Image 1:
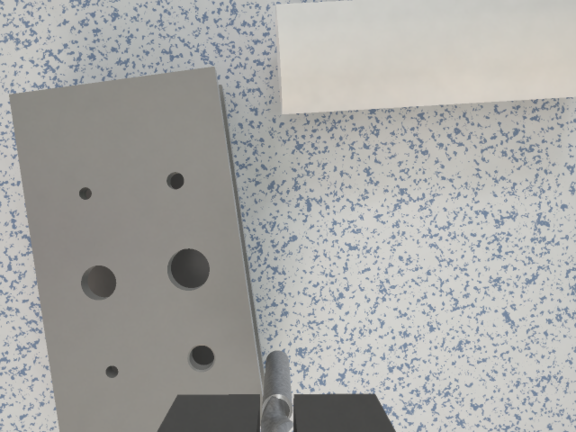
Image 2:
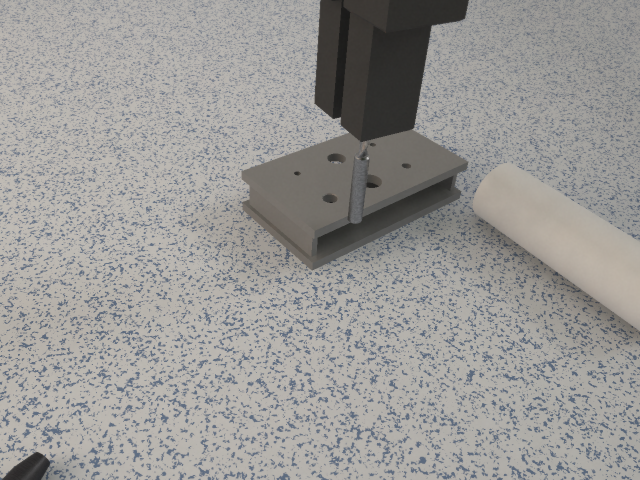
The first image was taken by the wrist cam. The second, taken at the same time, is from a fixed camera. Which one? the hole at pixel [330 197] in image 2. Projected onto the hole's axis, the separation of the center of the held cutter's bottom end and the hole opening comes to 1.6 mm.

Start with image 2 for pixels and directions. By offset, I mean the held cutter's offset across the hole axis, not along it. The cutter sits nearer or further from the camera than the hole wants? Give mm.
Nearer, 17.3 mm.

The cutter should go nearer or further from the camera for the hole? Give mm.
Further, 17.3 mm.

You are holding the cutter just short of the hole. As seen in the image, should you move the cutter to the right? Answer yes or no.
No
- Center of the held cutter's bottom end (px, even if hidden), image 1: [277, 361]
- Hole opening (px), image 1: [201, 358]
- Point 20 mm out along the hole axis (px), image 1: [187, 384]
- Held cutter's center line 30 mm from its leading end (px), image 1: [277, 405]
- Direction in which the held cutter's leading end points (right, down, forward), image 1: [-0.02, 0.00, 1.00]
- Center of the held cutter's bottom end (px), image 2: [354, 220]
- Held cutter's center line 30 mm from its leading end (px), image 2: [361, 160]
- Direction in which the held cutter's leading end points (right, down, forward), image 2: [-0.06, 0.78, 0.62]
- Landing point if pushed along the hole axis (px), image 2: [354, 223]
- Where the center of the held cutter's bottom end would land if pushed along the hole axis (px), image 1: [277, 359]
